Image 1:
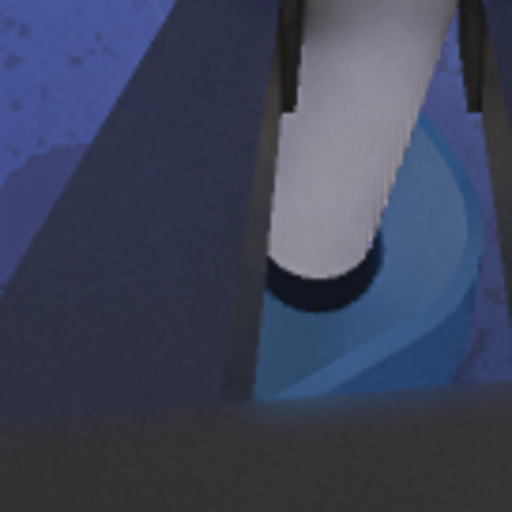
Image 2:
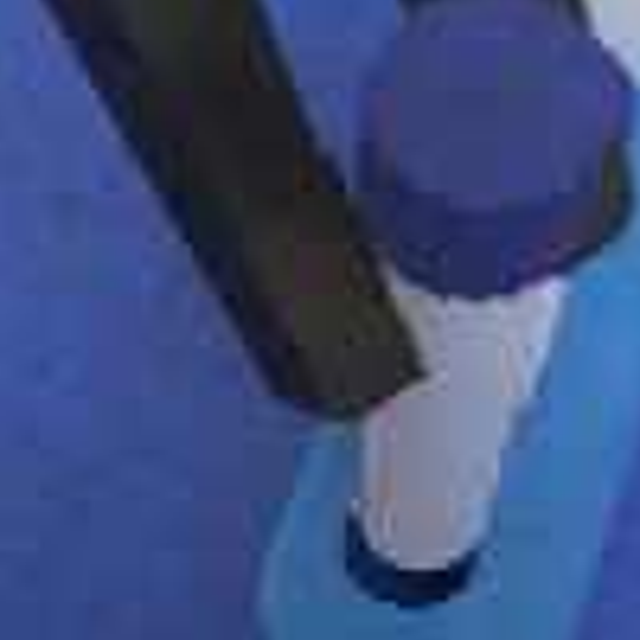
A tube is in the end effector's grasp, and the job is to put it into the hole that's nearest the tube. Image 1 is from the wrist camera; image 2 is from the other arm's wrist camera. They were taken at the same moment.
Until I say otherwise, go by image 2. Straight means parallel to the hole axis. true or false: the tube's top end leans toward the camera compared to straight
true
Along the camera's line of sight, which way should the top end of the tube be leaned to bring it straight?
Away from the camera
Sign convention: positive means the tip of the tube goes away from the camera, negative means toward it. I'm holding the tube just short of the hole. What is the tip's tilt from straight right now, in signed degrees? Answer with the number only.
10
